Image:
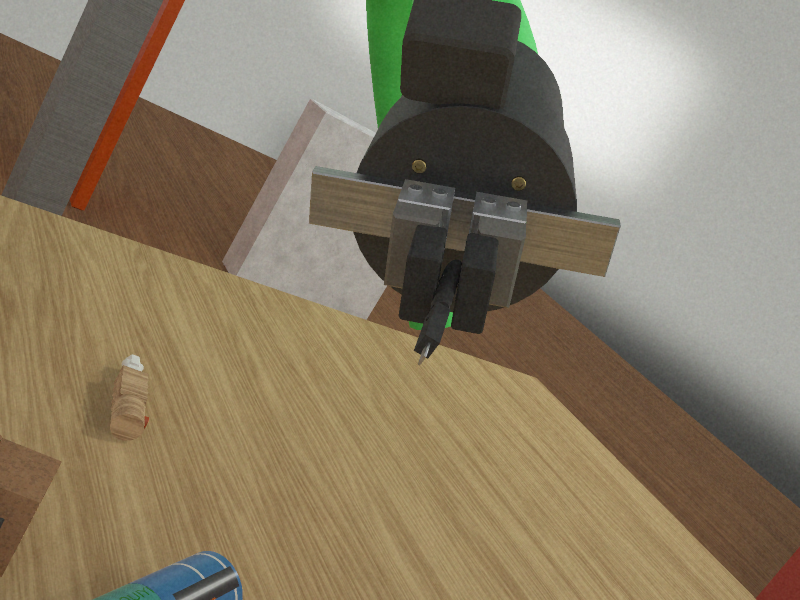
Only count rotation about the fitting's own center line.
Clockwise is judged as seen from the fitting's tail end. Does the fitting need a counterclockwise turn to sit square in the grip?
No
